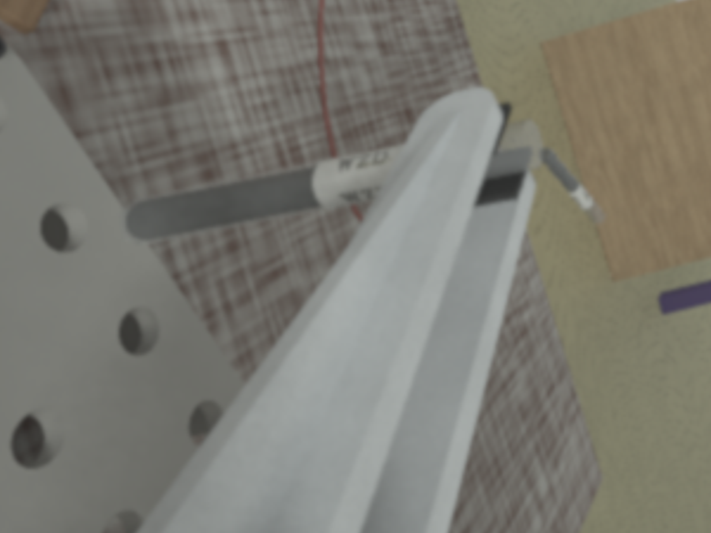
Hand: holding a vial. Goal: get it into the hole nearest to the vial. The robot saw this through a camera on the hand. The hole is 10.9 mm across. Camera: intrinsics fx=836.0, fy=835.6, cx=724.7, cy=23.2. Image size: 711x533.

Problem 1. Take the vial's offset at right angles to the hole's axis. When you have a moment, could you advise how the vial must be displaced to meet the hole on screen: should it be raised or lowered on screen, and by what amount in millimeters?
Raised, 3.2 mm
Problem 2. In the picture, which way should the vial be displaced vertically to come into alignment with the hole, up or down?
Up
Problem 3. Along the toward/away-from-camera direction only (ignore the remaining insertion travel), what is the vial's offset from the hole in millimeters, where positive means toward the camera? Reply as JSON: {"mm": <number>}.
{"mm": -3.6}
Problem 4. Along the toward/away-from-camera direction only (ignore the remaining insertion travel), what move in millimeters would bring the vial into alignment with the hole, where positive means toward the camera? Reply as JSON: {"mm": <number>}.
{"mm": 3.6}
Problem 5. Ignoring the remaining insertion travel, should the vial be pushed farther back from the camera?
No.
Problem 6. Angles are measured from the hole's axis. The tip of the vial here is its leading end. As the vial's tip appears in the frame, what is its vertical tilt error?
Tip tilted up
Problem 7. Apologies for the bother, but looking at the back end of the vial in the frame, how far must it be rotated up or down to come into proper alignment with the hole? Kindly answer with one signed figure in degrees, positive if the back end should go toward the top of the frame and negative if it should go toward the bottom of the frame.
+4°
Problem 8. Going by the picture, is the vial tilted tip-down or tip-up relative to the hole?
tip-up
